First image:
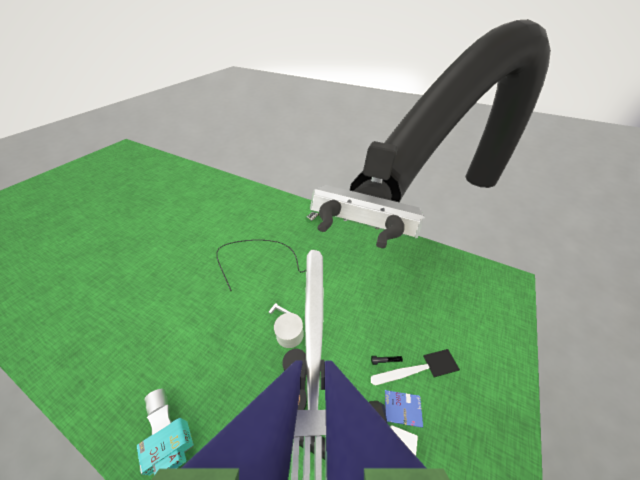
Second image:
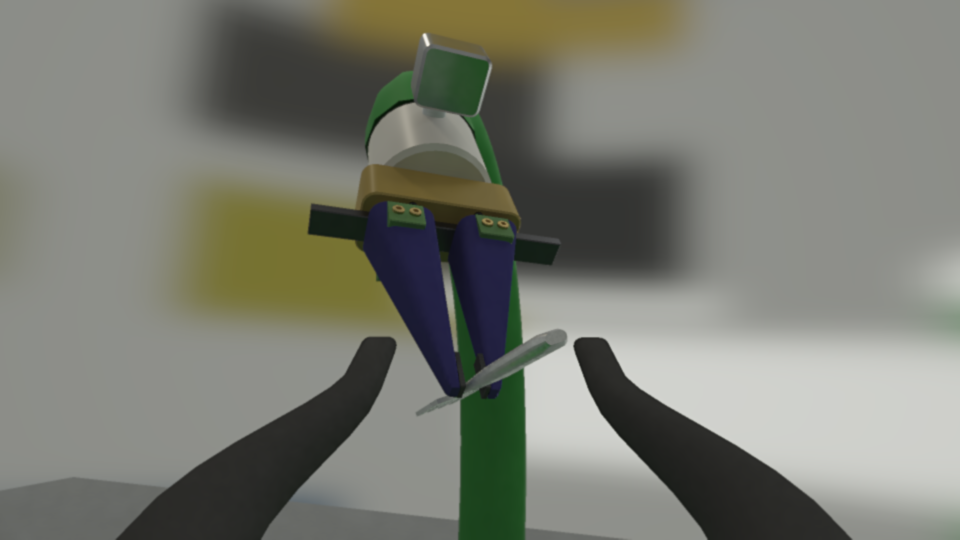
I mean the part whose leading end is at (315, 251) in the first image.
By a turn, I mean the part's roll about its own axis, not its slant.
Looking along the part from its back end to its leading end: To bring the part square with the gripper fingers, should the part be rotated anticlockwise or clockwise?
anticlockwise
